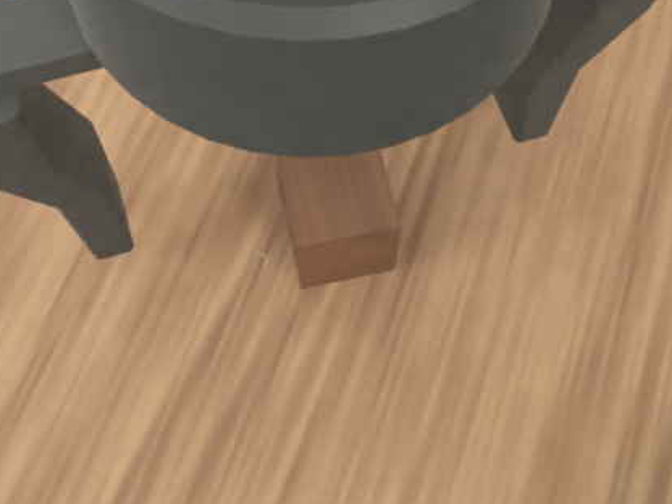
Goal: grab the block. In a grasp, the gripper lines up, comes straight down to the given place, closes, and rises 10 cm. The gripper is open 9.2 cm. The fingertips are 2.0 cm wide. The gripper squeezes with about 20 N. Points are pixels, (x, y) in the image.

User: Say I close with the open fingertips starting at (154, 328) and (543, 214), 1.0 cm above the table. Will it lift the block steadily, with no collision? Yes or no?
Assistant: Yes
